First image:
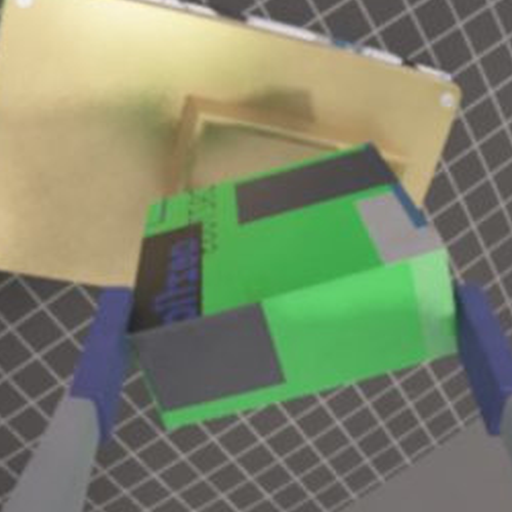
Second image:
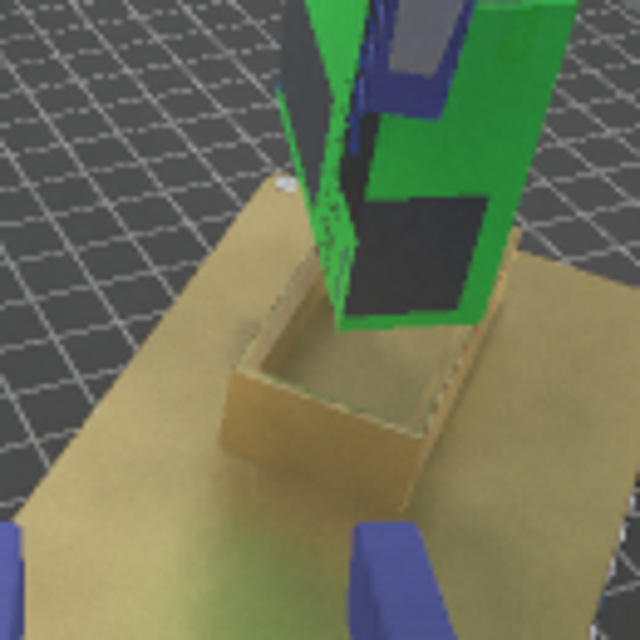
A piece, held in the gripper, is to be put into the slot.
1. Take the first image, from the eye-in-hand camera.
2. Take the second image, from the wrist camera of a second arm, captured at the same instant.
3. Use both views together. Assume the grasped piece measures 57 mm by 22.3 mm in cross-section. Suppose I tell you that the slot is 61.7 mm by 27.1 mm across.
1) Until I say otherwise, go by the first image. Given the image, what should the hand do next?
Swing the piece's back end 8.9° right and 2.0° down in the image, pivoting on its leading end. Twist it 31.5° clockwise, as seen from its back end. Move the piece 14.5 mm right and 8.2 mm down in the image. Then slide it straight in.
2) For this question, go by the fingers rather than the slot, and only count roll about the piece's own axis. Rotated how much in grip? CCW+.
+15.4°
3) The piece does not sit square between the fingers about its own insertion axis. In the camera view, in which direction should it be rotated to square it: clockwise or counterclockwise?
Clockwise
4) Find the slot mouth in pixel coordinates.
(295, 190)
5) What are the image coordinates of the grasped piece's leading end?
(271, 211)
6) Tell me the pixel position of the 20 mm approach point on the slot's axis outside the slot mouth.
(315, 220)
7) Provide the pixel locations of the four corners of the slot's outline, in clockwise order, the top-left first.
(207, 127), (401, 168), (372, 246), (183, 214)
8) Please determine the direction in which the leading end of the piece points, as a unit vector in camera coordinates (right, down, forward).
[-0.06, -0.39, 0.92]
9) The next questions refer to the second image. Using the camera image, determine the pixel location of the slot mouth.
(387, 293)
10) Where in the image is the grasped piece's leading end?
(370, 202)
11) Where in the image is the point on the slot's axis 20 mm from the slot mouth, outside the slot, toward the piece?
(410, 203)
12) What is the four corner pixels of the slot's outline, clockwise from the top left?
(369, 188), (501, 231), (409, 418), (258, 363)
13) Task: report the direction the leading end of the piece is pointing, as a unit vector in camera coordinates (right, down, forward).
[-0.02, 0.66, 0.75]
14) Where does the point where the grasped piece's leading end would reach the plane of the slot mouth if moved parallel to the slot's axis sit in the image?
(339, 335)
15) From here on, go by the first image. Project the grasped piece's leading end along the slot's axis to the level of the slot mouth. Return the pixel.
(247, 169)
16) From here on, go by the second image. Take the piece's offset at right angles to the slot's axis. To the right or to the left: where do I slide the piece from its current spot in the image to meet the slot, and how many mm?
To the right, 6.5 mm
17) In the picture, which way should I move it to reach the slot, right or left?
right
